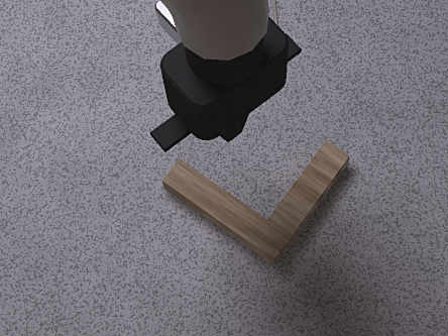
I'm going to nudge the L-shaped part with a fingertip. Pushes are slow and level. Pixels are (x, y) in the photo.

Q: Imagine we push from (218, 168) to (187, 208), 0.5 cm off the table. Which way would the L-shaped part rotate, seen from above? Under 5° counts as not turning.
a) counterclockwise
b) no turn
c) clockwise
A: a
